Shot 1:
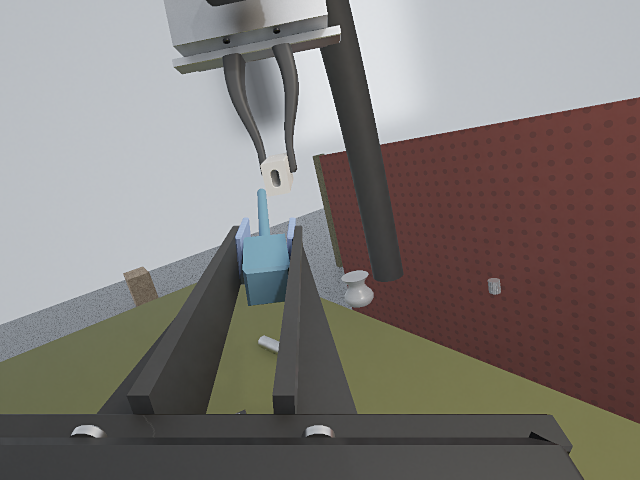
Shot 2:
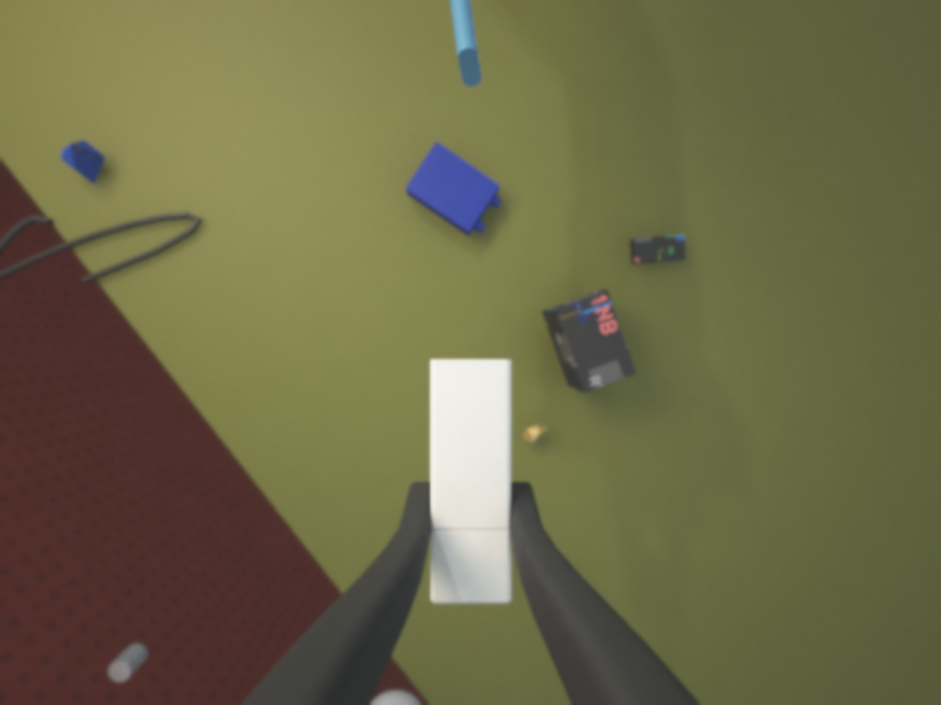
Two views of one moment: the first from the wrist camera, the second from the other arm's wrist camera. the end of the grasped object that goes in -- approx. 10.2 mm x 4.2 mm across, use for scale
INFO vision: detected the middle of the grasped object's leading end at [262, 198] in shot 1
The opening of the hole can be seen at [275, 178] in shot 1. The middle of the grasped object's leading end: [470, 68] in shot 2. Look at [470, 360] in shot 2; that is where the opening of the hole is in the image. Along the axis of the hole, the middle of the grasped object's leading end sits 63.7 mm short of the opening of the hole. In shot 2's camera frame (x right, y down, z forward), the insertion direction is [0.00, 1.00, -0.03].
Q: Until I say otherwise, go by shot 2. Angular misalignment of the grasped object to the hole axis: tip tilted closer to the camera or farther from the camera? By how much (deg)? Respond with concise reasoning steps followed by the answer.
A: Tip at [470, 68]
10 mm back along its center line: [464, 31]
If it were straight, that would be at [470, 23]
The difference has a component of 6.9 px farther from the camera
At about 3.33 px/mm, that's 6.9 / 3.33 = 2.1 mm
Its tail end leans asin(2.1 / 10) = 12° that way, so its tip points closer to the camera
So: Closer, 12°
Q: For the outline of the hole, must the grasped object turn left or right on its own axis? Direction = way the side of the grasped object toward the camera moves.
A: Right
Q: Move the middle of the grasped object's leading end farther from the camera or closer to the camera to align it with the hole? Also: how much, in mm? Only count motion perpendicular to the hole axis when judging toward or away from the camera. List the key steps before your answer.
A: Tip at [470, 68], hole at [470, 360]
Gap along the axis ≈ 63.7 mm
Pushed straight in, it lands at [470, 360]
Its miss has a component of 0.2 px closer to the camera
Scale that way ≈ 0.1 px/mm
Offset = 0.2 / 0.1 = 2.0 mm
So: Farther, 2.0 mm
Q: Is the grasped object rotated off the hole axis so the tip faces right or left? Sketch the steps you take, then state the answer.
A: Tip at [470, 68]
10 mm back along its center line: [464, 31]
If it were straight, that would be at [470, 23]
The difference has a component of 5.2 px left
At about 4.54 px/mm, that's 5.2 / 4.54 = 1.1 mm
Its tail end leans asin(1.1 / 10) = 6° that way, so its tip points right
So: Right
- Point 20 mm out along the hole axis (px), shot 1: [272, 184]
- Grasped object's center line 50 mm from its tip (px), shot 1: [266, 255]
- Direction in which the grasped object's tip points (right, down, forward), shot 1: [-0.15, -0.49, 0.86]
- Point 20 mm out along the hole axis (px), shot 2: [470, 269]
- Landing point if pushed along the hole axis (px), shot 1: [275, 175]
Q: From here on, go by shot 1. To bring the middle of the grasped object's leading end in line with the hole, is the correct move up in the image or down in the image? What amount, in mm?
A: Down, 2.1 mm
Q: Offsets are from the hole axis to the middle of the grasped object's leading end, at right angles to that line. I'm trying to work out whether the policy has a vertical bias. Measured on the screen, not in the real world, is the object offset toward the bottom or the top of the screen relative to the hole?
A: Top
